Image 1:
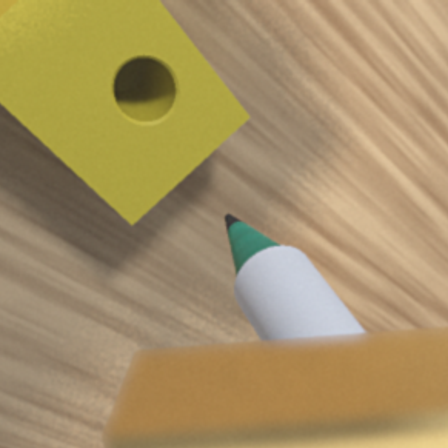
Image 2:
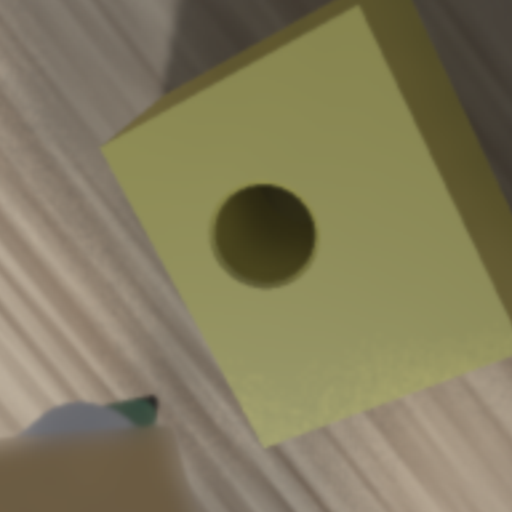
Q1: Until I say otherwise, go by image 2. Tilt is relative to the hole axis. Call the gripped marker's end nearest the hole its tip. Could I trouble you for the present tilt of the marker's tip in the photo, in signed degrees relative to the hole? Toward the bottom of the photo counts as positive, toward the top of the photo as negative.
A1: +7°
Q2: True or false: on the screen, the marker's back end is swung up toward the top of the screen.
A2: True
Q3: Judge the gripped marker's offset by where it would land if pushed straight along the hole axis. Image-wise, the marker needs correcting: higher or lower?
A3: Lower
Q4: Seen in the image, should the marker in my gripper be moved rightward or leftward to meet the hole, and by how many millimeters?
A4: Leftward, 4 mm
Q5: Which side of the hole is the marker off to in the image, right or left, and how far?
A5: Right, 4 mm
